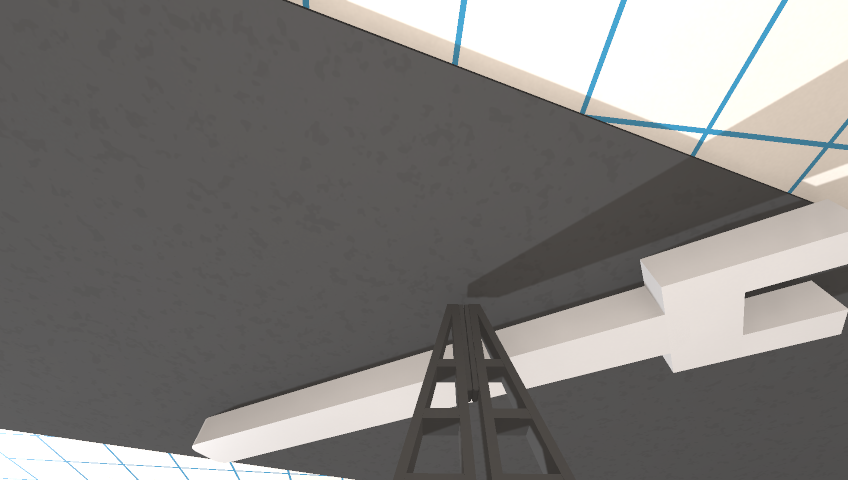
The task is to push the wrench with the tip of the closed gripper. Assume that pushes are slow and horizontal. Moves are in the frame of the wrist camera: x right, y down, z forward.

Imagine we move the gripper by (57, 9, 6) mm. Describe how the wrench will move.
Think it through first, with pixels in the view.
The push goes from (463, 310) to (635, 334).
In the view, it goes mostly right.
The center of mass is at (472, 370). Projected to the push's height, it's at (471, 366).
The push's line passes above the center of mass.
Pushing right, above the center of mass, turns it clockwise.
Answer: It slides, and turns clockwise by about 10° (seen from above).
